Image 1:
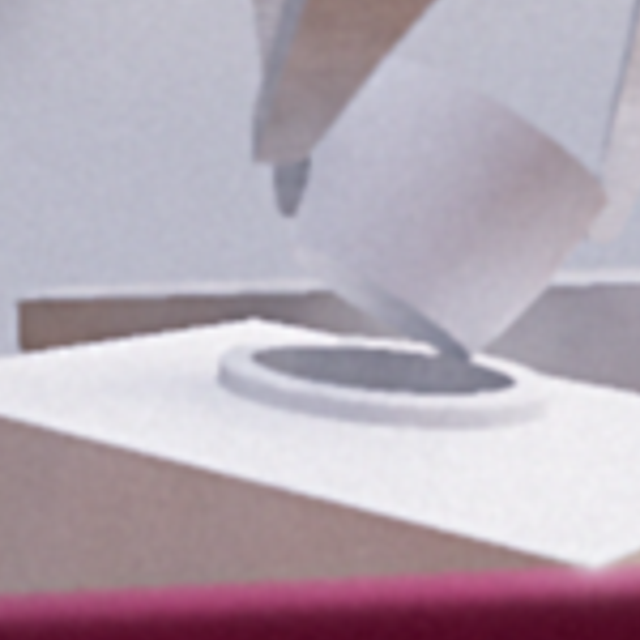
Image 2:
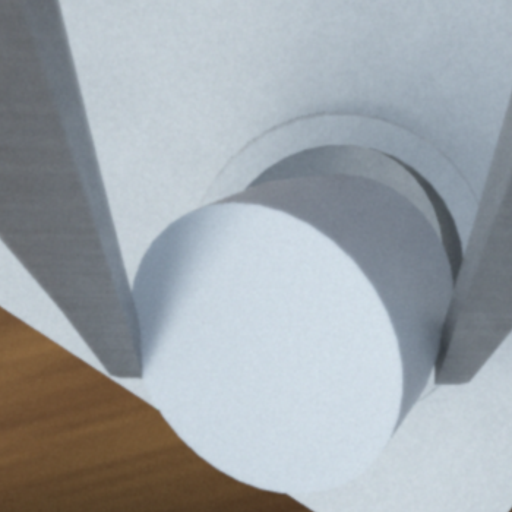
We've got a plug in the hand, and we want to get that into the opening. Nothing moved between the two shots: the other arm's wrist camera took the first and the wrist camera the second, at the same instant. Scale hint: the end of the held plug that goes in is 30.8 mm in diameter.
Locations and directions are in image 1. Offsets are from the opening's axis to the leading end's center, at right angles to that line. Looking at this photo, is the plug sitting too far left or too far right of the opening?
It's sitting too far left.
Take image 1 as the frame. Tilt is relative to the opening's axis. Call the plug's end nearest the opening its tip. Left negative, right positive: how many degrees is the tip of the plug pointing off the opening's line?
-26°
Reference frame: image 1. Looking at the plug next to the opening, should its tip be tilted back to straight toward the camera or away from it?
Its tip should be tilted back away from the camera.
